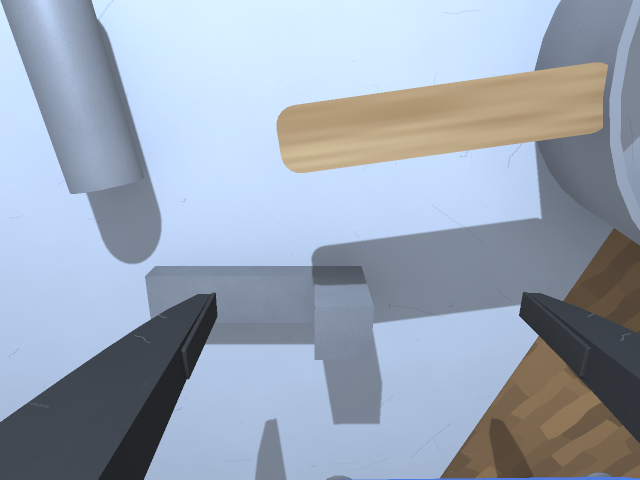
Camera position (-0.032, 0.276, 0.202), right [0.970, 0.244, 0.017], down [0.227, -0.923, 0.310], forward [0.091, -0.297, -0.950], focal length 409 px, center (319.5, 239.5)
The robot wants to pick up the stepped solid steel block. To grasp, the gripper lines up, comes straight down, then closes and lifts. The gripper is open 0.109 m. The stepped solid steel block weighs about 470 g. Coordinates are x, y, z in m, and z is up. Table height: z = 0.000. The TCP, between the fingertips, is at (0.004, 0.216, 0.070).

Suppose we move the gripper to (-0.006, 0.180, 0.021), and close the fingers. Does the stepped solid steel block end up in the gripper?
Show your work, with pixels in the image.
Open fingertips: (205, 318) and (425, 318)
Their height above the table: 0.021 m
Way in: clear.
The fingers overlap it by 0.025 m from their tips.
Width at the pads: 0.024 m
Once gripped, the pads press on it head-on.
Weight: about 470 g
Center of mass: (285, 301), 0.027 m horizontally from the middle of where it's gripped
The pads can hold that.
Answer: Yes.

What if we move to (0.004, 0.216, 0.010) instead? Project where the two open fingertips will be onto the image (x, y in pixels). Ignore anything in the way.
(243, 248) and (462, 248)

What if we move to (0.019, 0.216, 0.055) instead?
(262, 294) and (536, 294)

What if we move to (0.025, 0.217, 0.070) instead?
(275, 315) and (575, 314)
